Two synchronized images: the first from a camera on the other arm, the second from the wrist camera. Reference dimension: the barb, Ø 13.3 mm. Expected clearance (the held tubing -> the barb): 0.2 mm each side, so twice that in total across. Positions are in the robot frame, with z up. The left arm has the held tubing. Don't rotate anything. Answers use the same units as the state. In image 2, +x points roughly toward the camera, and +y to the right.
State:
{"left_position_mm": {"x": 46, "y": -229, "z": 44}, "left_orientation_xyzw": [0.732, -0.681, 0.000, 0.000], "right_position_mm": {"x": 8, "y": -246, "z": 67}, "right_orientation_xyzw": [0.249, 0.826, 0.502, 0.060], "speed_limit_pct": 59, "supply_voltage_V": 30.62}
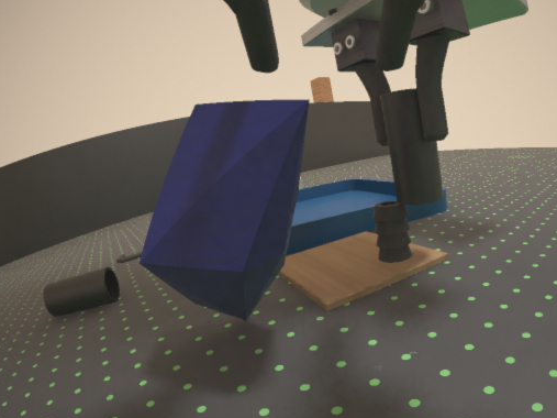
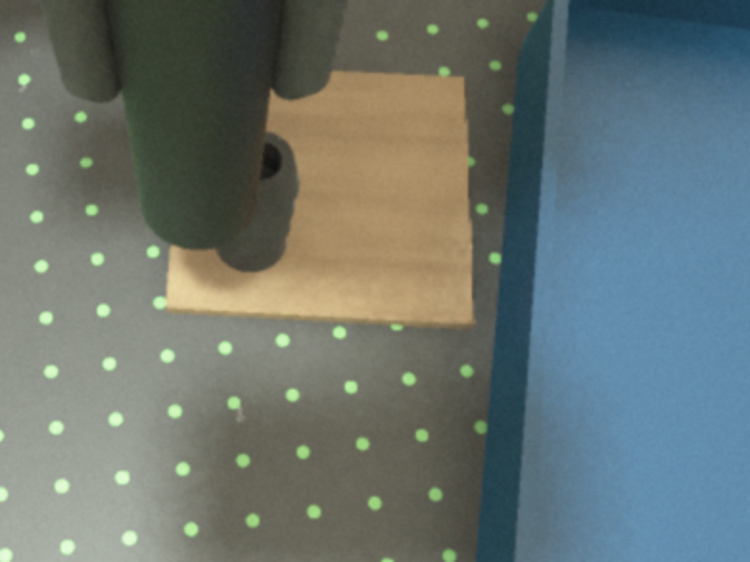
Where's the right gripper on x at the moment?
8 mm

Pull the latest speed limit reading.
59%

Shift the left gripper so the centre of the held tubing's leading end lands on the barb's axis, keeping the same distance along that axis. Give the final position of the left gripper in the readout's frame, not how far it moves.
{"x": 38, "y": -220, "z": 44}
